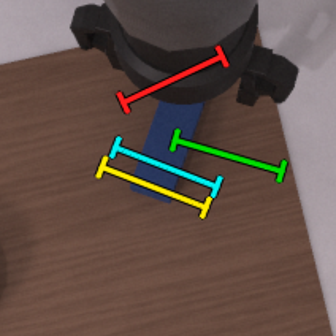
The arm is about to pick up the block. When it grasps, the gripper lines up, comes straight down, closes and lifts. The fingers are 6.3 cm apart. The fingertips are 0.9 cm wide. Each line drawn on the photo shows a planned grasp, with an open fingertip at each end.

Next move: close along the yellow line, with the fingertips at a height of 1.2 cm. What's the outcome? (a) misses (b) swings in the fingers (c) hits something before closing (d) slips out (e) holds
e
